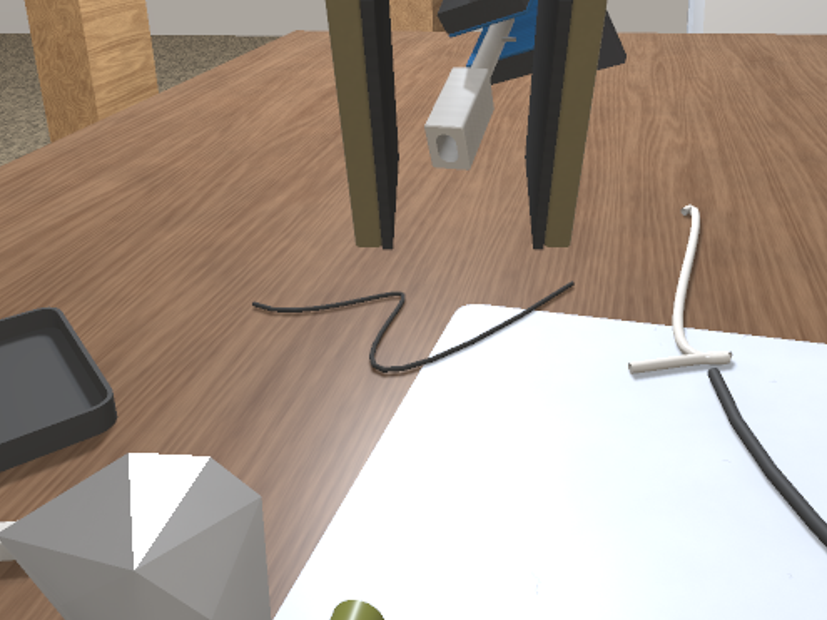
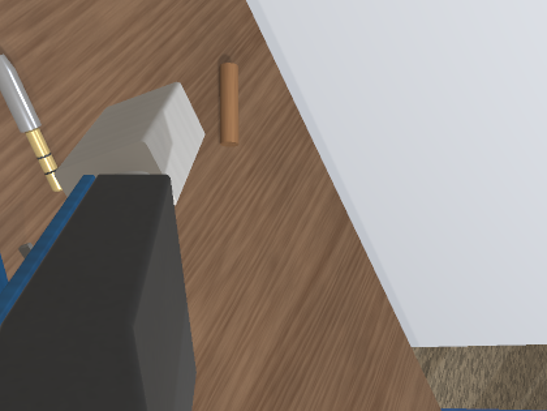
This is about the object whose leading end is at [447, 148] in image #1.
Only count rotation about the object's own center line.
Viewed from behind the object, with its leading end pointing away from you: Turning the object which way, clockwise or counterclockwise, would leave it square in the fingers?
clockwise

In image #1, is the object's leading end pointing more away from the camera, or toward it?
toward

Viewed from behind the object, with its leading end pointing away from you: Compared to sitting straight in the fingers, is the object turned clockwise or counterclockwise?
counterclockwise

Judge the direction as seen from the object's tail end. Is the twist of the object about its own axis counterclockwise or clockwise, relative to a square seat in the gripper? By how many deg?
counterclockwise, 20 degrees
